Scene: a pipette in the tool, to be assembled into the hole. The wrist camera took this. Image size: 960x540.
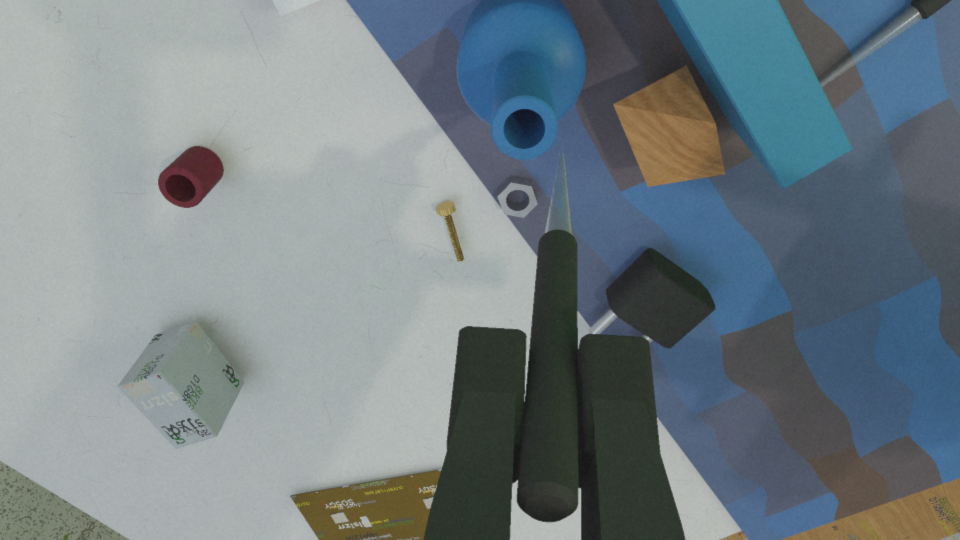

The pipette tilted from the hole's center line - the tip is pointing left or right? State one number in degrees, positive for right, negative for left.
5

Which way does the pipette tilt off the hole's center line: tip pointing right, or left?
right

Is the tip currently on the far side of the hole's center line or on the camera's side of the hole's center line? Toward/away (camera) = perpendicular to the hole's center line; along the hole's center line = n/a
far side

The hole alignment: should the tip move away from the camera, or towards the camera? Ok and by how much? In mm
towards, 7.2 mm

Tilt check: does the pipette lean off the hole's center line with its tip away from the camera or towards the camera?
towards

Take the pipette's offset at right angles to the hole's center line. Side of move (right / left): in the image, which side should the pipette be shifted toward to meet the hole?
Left

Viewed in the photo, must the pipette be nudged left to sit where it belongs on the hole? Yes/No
Yes
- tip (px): (561, 154)
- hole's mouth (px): (524, 129)
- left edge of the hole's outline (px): (503, 132)
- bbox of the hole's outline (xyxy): [503, 108, 545, 148]
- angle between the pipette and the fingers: 17°
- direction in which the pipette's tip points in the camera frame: [0.11, -0.57, 0.81]
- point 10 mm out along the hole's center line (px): (525, 145)
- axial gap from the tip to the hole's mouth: 0.2 mm
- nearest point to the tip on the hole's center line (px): (524, 129)
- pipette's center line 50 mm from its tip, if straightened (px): (581, 269)
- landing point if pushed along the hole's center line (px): (561, 154)
